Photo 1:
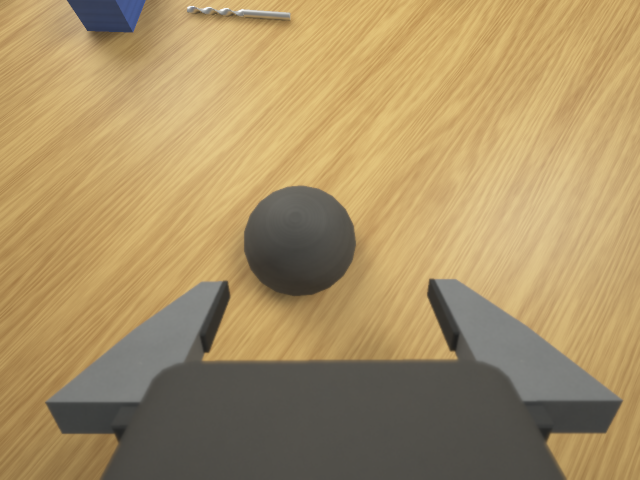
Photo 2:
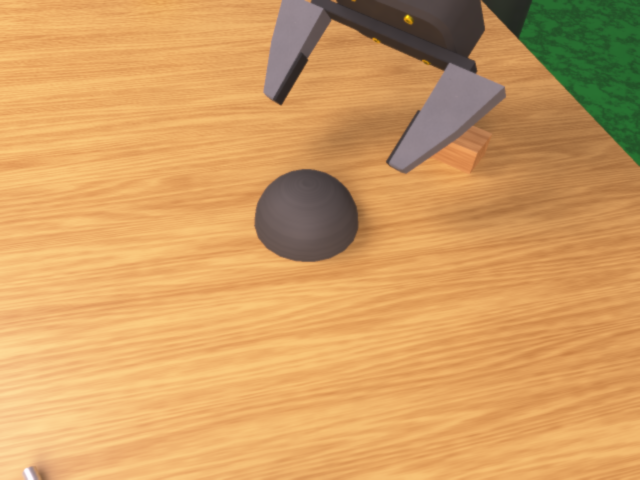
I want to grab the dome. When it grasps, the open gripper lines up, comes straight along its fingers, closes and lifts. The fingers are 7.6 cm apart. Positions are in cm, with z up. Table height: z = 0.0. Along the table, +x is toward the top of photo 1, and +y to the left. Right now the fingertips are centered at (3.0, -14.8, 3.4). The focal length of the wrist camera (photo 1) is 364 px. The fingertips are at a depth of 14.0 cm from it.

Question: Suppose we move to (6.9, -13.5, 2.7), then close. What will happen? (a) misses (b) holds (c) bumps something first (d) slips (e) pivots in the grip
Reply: d

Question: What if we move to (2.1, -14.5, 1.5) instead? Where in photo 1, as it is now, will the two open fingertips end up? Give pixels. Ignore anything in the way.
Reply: (231, 320) and (411, 319)

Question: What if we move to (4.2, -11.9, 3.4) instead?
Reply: (162, 258) and (352, 255)
